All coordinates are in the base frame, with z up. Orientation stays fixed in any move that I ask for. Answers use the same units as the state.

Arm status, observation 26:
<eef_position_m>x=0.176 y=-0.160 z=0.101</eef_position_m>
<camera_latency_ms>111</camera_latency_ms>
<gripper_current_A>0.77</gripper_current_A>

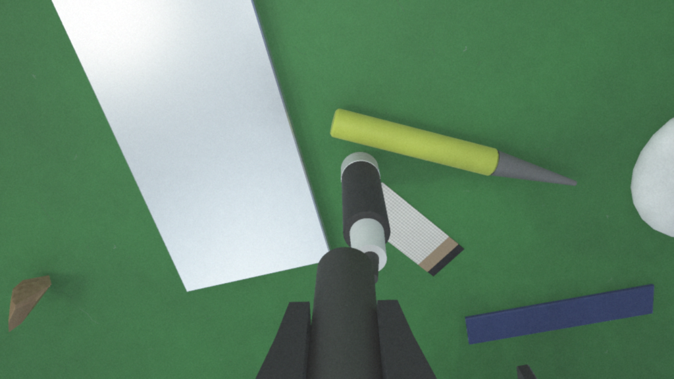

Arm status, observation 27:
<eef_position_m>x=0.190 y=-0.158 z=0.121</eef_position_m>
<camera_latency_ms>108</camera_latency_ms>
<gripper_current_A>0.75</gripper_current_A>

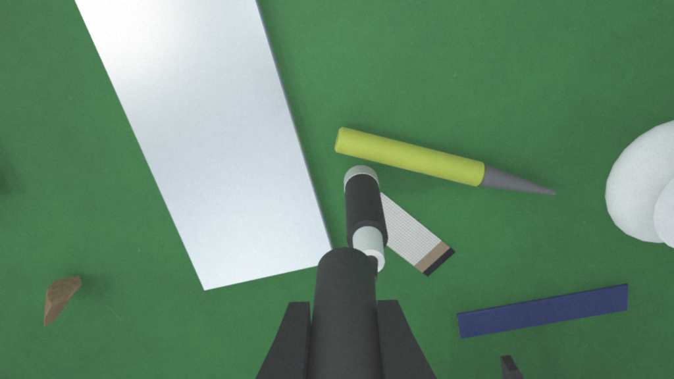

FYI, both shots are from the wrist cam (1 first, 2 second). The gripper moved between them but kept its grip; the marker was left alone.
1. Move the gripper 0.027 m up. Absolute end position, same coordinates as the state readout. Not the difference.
x=0.190 y=-0.158 z=0.148
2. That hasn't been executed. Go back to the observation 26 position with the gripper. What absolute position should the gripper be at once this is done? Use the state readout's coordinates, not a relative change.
x=0.176 y=-0.160 z=0.101
